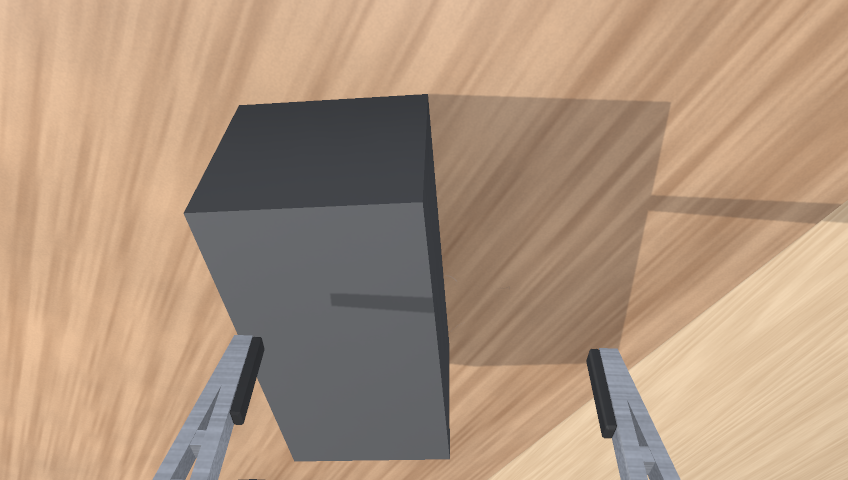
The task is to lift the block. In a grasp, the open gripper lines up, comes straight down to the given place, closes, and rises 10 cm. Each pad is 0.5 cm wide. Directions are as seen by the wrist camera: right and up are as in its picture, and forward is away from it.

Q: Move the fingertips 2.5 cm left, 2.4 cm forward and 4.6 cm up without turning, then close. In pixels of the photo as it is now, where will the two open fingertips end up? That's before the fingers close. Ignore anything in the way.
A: (195, 158) and (471, 167)

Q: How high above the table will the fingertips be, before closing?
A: 1.5 cm

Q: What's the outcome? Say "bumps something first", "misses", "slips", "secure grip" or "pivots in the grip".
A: secure grip

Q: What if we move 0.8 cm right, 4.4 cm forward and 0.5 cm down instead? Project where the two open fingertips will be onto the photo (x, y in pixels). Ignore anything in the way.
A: (327, 334) and (574, 343)

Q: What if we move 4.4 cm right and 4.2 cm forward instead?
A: (445, 319) and (696, 328)

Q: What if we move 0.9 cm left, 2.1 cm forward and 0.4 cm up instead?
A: (252, 314) and (534, 324)
